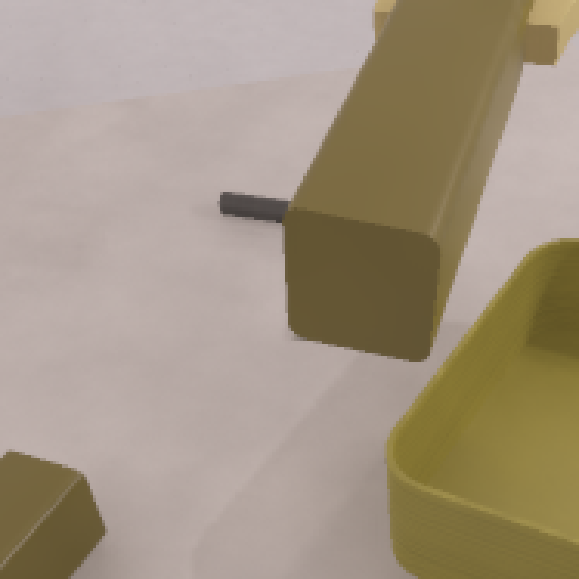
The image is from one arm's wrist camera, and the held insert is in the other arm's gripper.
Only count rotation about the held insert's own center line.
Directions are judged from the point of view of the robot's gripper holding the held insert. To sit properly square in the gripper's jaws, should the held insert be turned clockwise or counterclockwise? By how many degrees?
5.9° clockwise
